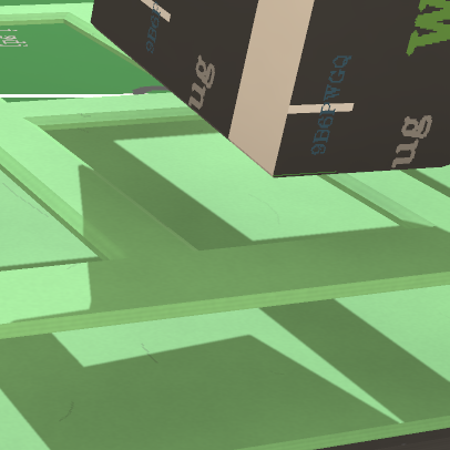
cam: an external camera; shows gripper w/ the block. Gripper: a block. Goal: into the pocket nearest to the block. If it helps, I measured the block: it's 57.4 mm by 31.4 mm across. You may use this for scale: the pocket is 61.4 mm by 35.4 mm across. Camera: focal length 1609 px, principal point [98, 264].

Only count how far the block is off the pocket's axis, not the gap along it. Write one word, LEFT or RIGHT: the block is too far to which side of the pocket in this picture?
RIGHT
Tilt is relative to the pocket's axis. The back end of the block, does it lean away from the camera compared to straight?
No
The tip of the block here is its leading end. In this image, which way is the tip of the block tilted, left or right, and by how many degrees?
Left, 7 degrees
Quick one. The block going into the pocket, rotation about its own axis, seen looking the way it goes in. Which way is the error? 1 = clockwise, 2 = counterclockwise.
2
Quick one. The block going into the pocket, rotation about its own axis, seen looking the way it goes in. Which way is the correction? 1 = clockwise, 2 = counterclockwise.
1
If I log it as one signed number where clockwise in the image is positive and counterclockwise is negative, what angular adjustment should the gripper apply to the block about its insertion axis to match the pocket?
4°
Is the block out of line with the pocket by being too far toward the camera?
No
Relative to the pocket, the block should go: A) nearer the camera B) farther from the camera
A
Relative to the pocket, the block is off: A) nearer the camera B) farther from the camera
B
